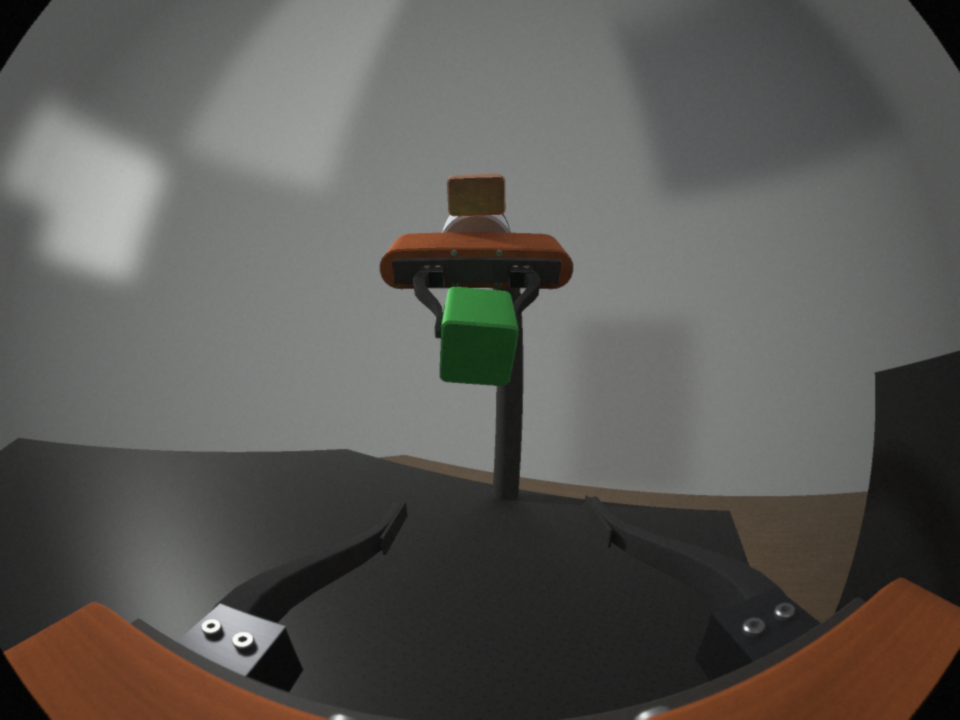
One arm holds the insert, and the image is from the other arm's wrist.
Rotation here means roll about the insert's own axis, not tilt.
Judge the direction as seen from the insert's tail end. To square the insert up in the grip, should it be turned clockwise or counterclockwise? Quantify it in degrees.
Clockwise, 5°
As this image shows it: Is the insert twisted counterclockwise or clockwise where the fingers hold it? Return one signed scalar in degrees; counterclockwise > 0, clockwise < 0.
-5
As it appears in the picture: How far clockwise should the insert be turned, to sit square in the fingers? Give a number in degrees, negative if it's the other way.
-5
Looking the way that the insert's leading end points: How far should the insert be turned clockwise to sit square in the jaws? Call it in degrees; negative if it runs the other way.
5
